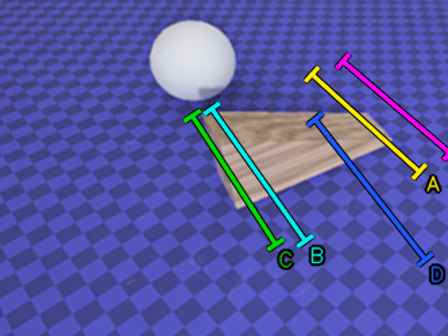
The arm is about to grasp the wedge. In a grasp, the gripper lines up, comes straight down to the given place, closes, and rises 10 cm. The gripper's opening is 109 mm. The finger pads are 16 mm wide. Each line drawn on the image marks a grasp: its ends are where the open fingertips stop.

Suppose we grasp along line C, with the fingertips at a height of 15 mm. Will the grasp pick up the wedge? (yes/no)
yes
